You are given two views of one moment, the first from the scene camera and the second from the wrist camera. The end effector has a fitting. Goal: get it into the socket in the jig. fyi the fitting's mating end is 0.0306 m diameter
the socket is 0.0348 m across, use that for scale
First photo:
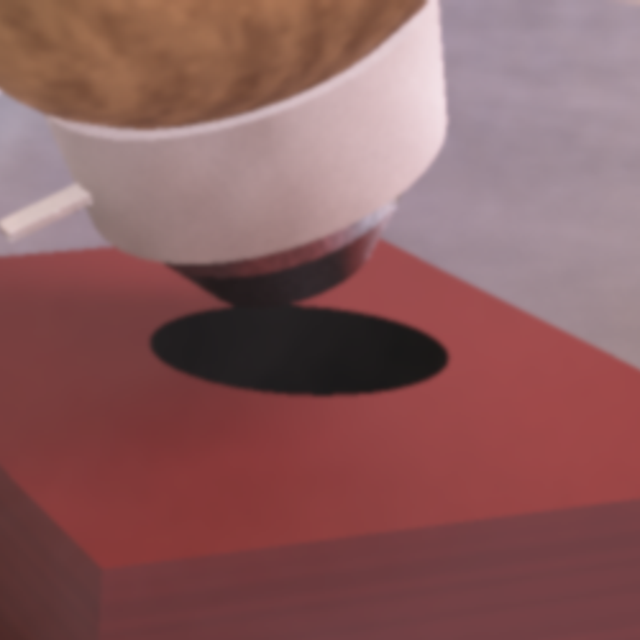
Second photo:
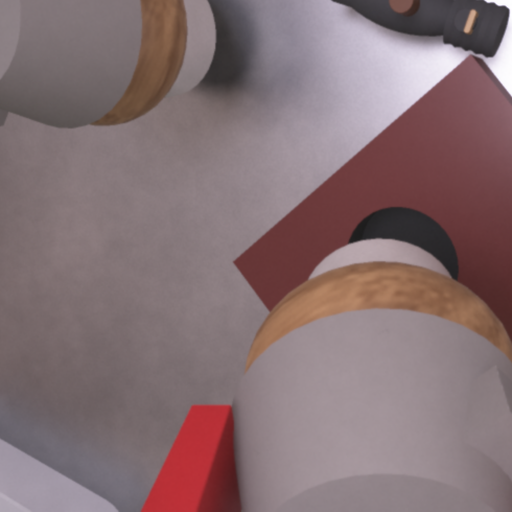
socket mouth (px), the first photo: (297, 347)
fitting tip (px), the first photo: (288, 258)
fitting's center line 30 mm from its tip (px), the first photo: (229, 26)
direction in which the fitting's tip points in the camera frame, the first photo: [0.33, 0.73, 0.60]
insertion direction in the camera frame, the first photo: [0.00, 0.90, 0.44]
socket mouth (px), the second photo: (400, 264)
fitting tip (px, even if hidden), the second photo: (379, 281)
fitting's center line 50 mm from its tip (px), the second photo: (381, 413)
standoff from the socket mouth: 9.6 mm
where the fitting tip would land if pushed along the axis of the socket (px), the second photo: (390, 271)
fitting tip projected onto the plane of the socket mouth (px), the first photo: (281, 337)

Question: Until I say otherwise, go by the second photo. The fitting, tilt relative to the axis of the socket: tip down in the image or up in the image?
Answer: up

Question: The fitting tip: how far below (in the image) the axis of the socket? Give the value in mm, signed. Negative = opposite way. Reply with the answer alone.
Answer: 2.6

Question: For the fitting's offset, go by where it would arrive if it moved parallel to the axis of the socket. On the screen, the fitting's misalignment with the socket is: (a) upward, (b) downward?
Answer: (b) downward

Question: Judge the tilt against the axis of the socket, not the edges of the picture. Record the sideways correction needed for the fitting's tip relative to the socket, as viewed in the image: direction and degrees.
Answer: Right, 19°

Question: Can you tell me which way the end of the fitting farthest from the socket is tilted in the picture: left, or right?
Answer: Right

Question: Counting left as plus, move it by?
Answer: -3.1 mm

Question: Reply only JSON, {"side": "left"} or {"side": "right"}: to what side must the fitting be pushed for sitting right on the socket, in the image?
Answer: {"side": "right"}
